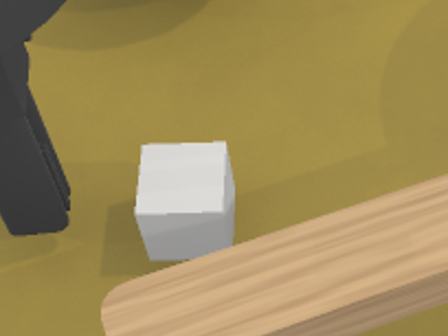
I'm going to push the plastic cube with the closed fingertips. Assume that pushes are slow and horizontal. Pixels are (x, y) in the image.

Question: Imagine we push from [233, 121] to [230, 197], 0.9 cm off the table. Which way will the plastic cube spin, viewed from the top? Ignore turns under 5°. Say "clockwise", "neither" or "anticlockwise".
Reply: clockwise
